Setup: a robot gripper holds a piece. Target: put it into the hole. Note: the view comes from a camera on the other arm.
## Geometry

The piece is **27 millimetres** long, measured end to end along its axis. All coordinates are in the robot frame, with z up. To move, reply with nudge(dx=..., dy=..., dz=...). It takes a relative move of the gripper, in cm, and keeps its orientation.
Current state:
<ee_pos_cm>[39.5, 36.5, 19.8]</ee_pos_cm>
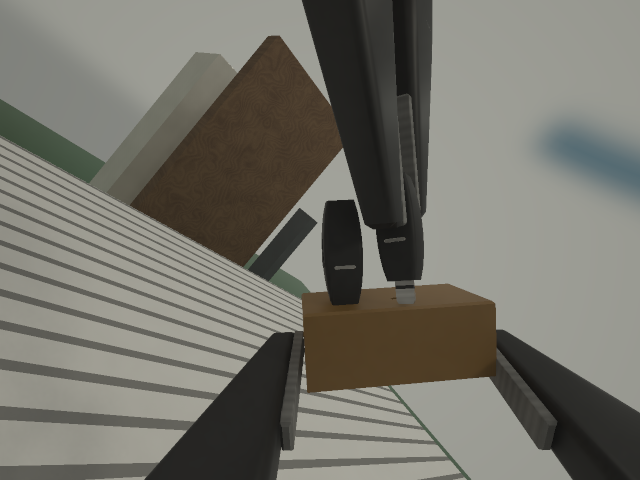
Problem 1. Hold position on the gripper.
nudge(dx=0.0, dy=0.0, dz=0.0)
